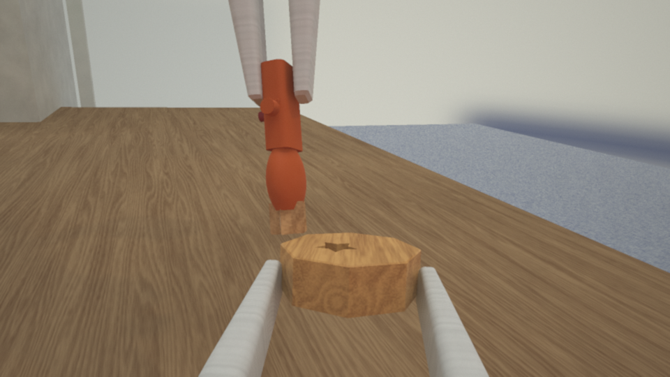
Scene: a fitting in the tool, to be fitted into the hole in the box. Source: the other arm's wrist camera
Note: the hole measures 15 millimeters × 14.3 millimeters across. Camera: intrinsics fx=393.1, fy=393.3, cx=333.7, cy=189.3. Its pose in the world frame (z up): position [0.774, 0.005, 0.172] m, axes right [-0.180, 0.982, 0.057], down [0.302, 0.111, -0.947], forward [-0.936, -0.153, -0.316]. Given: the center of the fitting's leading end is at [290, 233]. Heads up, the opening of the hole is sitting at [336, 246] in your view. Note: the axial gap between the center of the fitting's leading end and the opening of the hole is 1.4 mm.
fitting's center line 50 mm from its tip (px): [282, 107]
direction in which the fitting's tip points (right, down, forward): [0.07, 1.00, -0.05]
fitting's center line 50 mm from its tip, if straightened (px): [293, 103]
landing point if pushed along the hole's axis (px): [290, 236]
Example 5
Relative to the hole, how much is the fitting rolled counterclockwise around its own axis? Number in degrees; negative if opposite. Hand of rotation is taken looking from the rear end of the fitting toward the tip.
-16
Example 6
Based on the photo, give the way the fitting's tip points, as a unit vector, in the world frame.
[0.33, 0.19, -0.92]
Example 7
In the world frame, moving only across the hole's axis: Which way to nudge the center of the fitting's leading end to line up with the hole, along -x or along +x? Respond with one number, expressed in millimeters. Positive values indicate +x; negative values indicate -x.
10
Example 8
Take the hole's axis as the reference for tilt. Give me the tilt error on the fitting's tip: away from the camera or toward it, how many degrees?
Toward the camera, 8°
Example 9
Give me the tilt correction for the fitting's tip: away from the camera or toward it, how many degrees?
Away from the camera, 8°
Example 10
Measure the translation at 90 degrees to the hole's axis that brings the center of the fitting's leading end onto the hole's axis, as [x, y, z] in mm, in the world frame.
[10.3, 20.0, 3.7]
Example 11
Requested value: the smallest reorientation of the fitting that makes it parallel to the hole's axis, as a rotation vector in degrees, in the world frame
[-7, 7, -1]
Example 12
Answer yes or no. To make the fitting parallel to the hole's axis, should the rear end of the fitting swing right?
yes
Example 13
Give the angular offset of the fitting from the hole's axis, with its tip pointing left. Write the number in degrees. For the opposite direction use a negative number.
-5
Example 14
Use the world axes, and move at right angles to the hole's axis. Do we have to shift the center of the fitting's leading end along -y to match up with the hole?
no
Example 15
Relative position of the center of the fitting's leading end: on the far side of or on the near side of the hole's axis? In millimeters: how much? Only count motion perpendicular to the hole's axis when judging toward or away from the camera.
far side, 15 mm
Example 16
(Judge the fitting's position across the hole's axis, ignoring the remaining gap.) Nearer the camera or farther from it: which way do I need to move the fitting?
Nearer the camera.
